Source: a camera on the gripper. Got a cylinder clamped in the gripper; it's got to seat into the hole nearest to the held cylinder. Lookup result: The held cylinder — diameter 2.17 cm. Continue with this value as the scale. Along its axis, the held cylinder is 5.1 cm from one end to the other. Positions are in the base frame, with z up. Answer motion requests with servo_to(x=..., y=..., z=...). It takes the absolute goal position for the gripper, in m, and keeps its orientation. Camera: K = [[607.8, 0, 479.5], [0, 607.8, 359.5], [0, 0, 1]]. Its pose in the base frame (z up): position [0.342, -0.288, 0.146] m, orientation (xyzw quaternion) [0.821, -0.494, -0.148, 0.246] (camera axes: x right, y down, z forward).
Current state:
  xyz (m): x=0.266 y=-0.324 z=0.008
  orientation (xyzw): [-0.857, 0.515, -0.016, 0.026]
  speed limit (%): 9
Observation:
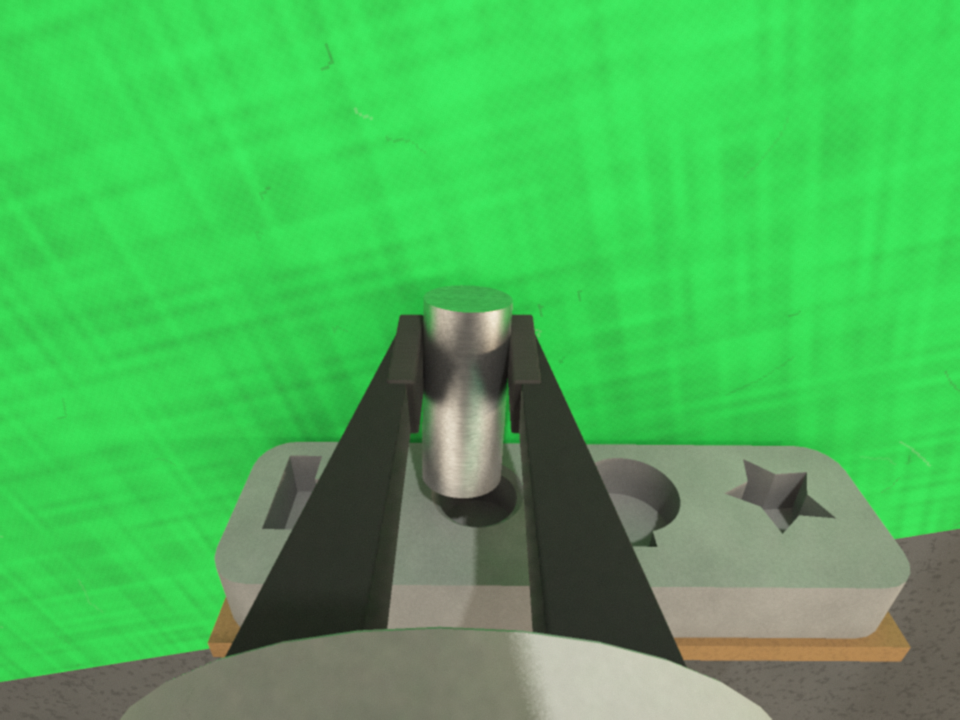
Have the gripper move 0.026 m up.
servo_to(x=0.266, y=-0.324, z=0.034)

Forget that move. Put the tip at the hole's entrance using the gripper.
servo_to(x=0.262, y=-0.331, z=0.008)
